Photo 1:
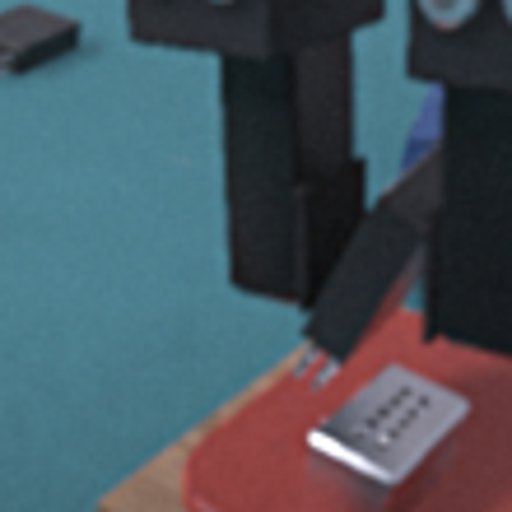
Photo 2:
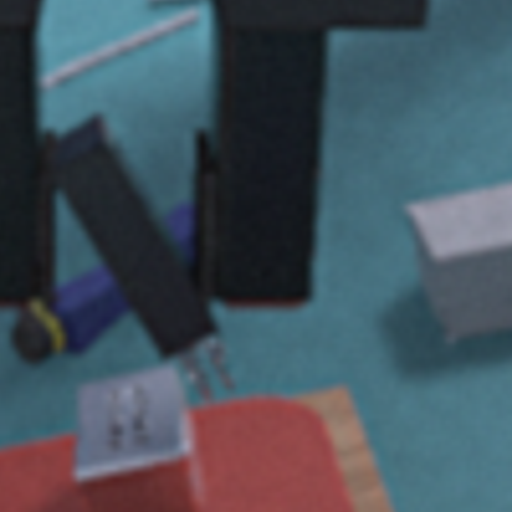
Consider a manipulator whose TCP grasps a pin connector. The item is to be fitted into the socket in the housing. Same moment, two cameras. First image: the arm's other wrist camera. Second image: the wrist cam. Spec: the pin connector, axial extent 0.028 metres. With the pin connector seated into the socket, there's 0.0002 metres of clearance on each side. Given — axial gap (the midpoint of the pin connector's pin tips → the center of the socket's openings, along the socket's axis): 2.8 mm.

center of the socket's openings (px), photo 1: [393, 417]
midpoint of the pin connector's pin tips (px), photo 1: [328, 358]
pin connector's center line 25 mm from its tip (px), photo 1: [422, 203]
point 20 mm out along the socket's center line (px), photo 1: [431, 267]
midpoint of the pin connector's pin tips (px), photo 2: [215, 374]
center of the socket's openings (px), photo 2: [127, 415]
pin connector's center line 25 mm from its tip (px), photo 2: [89, 163]
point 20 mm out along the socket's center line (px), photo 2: [80, 235]
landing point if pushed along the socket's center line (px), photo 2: [221, 398]
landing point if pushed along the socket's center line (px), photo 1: [324, 377]
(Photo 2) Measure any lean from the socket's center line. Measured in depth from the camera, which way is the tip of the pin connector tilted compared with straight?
Toward the camera
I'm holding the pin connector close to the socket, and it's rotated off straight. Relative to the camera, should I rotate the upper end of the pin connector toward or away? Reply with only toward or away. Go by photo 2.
toward
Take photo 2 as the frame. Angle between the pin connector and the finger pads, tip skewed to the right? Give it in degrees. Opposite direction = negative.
30
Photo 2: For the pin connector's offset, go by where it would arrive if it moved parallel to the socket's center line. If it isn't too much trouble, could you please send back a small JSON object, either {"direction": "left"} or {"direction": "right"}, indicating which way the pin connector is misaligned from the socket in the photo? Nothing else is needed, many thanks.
{"direction": "right"}
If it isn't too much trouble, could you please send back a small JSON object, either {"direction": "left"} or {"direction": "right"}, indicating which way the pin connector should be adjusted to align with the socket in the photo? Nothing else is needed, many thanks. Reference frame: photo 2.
{"direction": "left"}
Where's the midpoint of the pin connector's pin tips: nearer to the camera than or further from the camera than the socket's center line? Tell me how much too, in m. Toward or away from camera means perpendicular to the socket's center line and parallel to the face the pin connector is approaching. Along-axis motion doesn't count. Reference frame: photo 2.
nearer, 0.001 m
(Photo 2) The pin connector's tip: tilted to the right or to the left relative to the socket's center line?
right
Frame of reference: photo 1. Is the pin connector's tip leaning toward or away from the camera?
It's leaning away from the camera.
